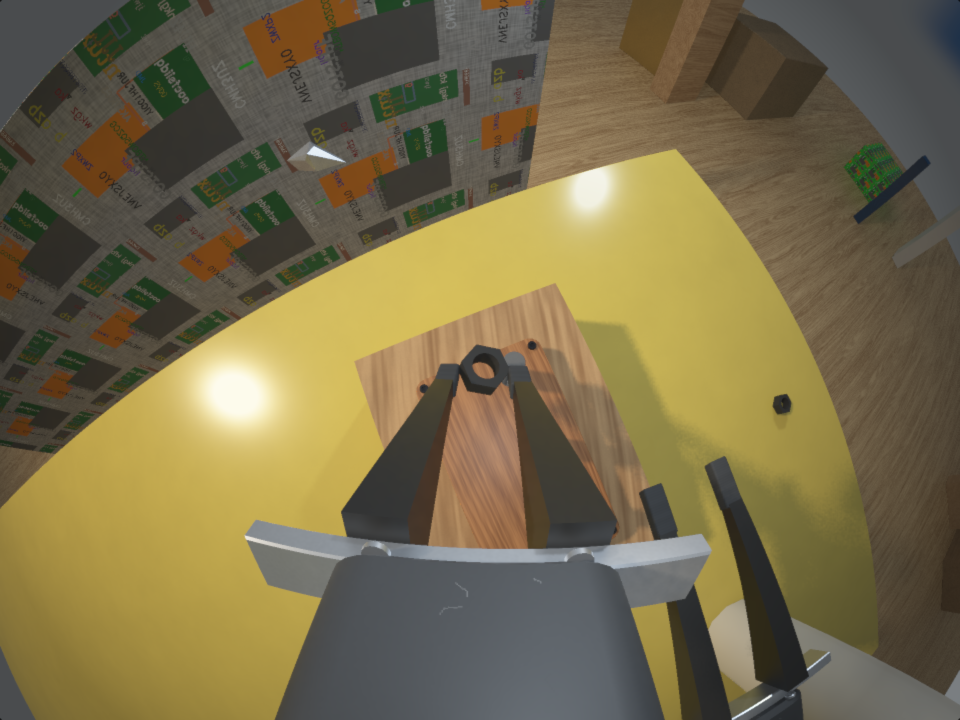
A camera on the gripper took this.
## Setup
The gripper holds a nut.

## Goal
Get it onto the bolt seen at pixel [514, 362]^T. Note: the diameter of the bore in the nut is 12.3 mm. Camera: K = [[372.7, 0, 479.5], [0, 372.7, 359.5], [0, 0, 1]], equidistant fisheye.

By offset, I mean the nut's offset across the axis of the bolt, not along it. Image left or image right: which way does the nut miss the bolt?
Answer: Image left

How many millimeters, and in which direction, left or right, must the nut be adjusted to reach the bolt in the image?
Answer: 16.8 mm, right

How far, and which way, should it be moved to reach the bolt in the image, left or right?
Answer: 16.8 mm right

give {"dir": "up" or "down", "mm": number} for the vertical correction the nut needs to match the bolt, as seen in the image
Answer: {"dir": "up", "mm": 9.1}

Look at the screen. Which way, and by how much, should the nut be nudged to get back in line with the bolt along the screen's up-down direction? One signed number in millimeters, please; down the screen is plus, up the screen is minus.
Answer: -9.1 mm

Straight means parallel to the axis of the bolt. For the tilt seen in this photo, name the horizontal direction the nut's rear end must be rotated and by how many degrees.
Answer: Left, 12°

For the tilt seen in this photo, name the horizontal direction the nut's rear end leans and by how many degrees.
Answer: Right, 12°

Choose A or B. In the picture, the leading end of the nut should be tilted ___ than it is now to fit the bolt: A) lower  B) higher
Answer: B

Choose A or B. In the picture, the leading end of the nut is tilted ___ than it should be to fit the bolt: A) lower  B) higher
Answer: A
